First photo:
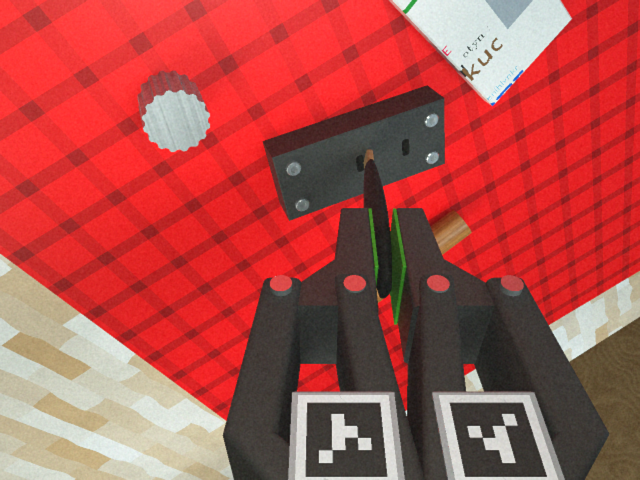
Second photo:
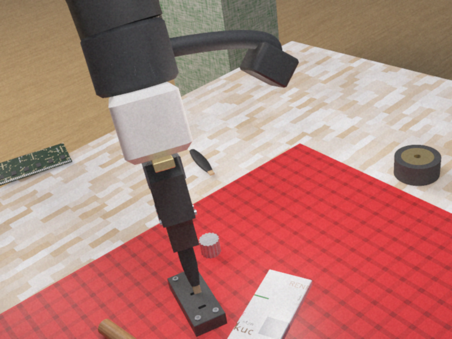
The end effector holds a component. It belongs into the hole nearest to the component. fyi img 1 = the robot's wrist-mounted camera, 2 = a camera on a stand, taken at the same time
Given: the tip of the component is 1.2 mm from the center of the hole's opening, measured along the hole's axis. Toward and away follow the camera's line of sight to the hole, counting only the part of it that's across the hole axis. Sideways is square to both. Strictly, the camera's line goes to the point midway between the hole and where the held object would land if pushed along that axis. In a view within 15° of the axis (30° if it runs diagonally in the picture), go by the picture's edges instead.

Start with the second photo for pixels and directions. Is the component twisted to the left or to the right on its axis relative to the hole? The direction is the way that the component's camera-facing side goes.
Left
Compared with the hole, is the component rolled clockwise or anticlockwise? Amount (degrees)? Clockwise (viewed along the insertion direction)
Clockwise, 17 deg
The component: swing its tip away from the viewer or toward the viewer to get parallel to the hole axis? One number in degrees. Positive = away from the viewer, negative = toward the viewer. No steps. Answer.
20
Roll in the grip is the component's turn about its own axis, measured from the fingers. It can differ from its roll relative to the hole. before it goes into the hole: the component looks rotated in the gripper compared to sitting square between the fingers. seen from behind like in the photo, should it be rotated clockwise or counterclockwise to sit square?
counterclockwise
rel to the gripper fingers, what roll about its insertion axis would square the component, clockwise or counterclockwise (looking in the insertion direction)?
counterclockwise
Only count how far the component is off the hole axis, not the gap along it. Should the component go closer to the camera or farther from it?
Farther
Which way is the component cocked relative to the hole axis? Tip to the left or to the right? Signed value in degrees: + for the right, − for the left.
4
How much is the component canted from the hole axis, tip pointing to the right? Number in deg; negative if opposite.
4
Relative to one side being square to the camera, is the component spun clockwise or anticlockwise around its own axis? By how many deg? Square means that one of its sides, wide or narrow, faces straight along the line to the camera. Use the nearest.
Can't tell exactly from this view: somewhere between 19 deg clockwise and 26 deg anticlockwise. A closer look or another angle would help.
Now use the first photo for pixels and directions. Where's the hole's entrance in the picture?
(360, 163)
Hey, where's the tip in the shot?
(368, 156)
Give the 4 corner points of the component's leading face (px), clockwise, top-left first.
(366, 148), (373, 149), (369, 164), (363, 163)
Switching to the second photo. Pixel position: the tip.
(197, 292)
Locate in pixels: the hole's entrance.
(193, 293)
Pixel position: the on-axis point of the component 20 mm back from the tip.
(191, 269)
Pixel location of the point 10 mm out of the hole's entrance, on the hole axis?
(191, 283)
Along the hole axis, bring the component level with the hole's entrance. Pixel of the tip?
(198, 294)
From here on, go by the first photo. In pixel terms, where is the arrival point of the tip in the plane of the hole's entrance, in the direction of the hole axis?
(366, 154)
